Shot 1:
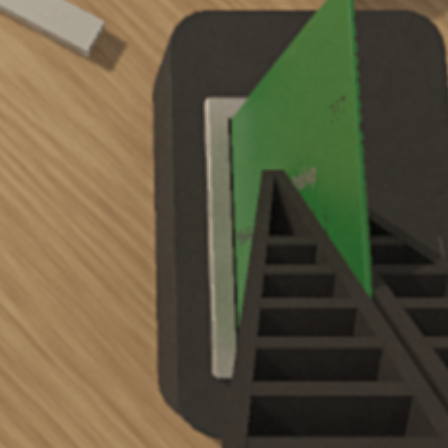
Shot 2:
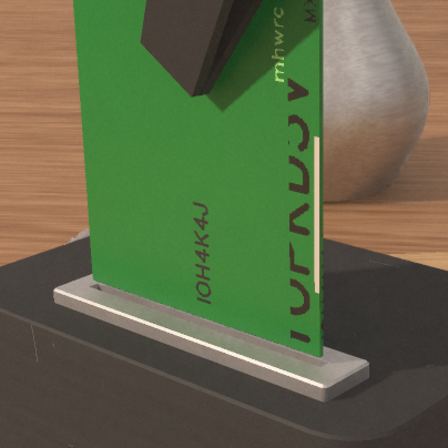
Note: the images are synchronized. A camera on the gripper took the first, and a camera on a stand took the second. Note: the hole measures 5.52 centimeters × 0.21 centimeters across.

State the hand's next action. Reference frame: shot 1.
It's lined up and straight, so slide it straight in.
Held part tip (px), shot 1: [237, 232]
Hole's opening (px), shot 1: [236, 233]
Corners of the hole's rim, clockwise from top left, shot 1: [227, 118], [236, 118], [245, 353], [235, 353]
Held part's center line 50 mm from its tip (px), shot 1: [292, 203]
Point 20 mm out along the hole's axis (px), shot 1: [254, 223]
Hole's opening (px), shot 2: [199, 321]
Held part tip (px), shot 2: [199, 315]
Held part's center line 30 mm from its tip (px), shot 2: [192, 147]
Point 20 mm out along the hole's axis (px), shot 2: [195, 211]
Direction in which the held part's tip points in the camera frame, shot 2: [0.01, 0.94, 0.35]
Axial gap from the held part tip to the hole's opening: 1.1 mm
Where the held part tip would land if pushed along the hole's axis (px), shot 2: [199, 321]
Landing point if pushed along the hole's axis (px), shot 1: [236, 233]
